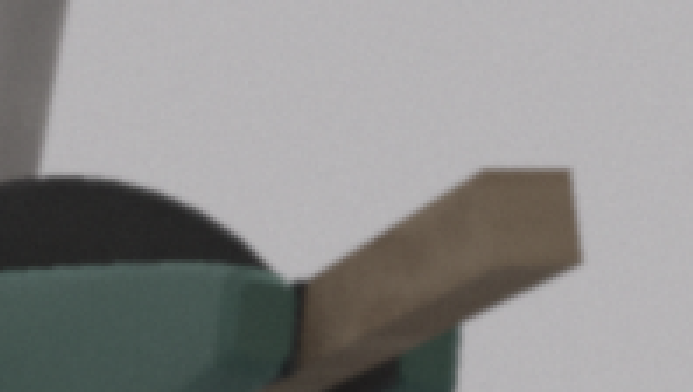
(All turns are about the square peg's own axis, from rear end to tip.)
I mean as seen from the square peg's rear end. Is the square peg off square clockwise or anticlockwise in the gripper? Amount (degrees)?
Clockwise, 11 deg

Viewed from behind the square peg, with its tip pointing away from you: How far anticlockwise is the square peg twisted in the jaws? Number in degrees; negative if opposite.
-11

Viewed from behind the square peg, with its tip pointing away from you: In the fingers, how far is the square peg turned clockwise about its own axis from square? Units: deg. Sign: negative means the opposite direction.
11

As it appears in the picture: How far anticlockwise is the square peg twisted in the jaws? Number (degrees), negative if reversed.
11
